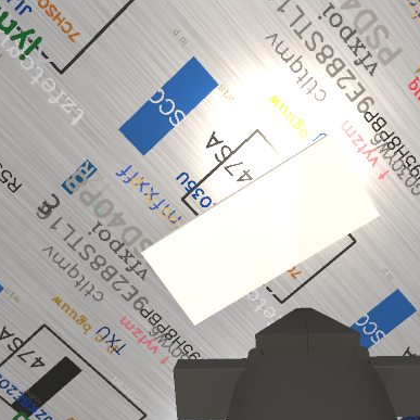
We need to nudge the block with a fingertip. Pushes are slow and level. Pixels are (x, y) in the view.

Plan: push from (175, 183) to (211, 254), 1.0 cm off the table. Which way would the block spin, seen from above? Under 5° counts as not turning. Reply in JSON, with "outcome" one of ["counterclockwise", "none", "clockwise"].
{"outcome": "counterclockwise"}

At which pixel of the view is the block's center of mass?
(262, 226)

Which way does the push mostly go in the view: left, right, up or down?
down
